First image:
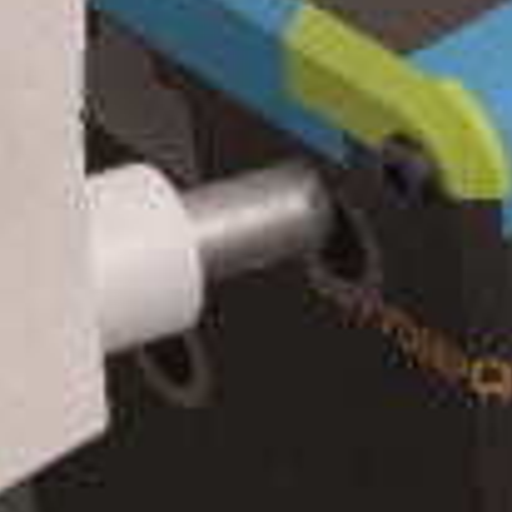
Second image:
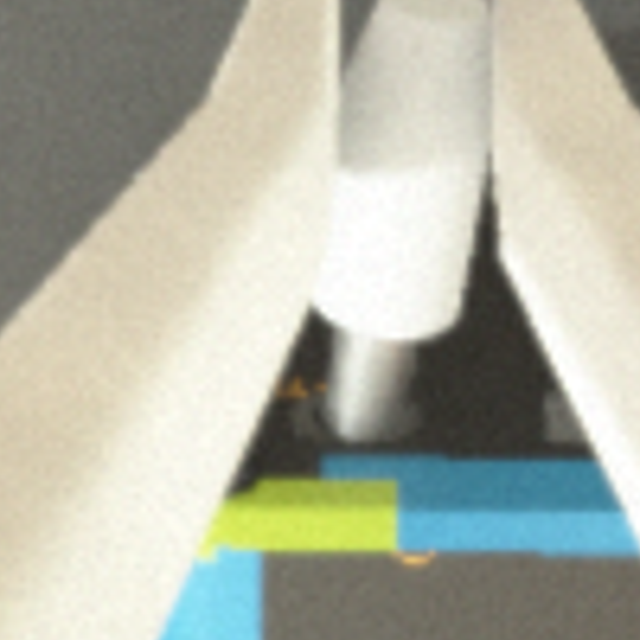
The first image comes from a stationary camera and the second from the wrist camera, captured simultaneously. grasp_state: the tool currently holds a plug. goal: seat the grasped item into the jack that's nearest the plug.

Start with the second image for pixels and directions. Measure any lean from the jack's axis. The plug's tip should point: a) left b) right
b

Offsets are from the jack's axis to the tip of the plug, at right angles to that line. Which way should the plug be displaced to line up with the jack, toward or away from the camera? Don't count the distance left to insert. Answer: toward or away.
away

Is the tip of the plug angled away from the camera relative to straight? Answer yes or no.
yes

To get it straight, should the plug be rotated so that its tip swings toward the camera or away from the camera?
Toward the camera
